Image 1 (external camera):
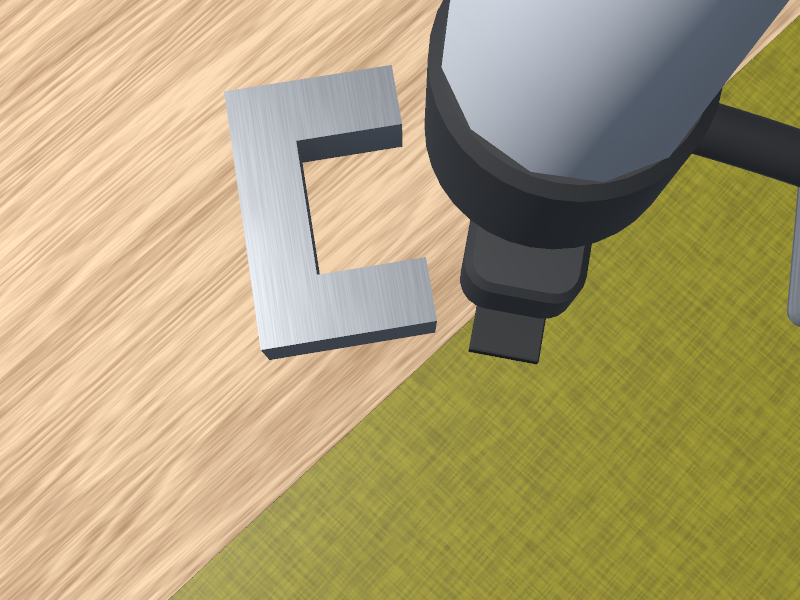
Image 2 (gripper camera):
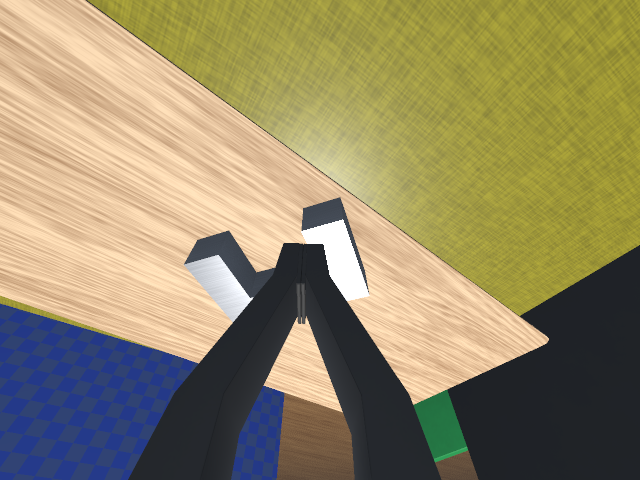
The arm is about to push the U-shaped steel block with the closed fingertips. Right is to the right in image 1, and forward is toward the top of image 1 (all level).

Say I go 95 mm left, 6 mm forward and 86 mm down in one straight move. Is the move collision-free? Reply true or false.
false
